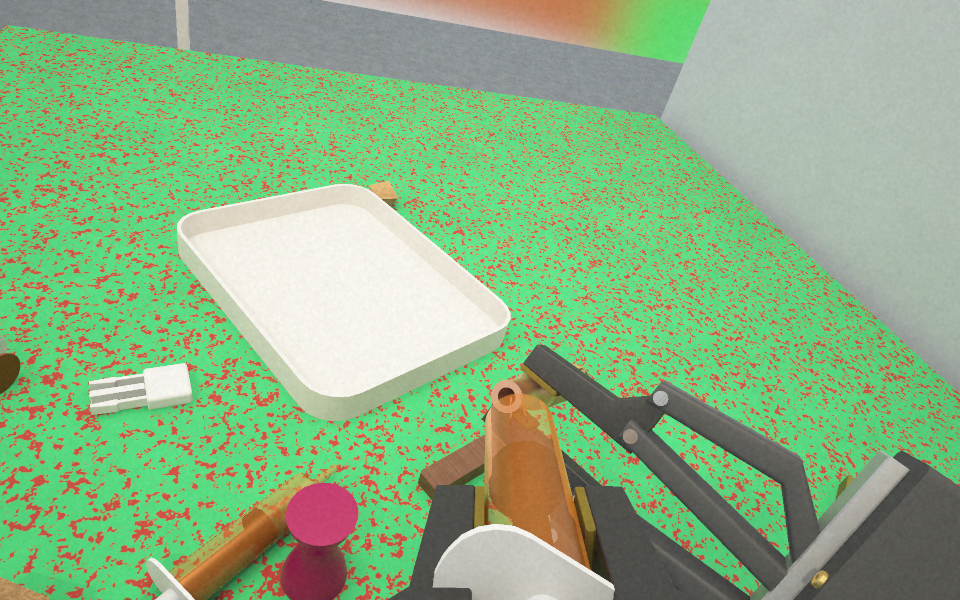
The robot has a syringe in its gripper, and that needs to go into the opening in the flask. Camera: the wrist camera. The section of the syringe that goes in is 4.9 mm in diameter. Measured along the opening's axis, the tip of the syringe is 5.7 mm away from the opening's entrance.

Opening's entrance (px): (506, 396)
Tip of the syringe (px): (516, 399)
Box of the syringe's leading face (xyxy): [509, 393, 522, 405]
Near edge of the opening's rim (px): (515, 394)
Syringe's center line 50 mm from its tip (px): (526, 487)
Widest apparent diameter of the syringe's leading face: 13 px
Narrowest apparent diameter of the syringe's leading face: 12 px
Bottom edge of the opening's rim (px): (508, 405)
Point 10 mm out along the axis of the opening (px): (495, 399)
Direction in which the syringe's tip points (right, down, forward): [0.01, -0.23, 0.97]
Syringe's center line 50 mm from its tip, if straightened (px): (449, 417)
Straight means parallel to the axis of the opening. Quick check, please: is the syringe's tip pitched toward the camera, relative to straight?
No
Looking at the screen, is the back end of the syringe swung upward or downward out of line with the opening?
downward
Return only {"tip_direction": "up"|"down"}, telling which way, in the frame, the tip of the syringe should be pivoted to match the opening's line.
{"tip_direction": "down"}
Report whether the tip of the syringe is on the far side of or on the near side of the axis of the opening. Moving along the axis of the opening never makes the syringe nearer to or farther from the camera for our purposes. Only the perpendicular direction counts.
Near side
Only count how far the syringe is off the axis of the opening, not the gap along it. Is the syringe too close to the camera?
Yes.
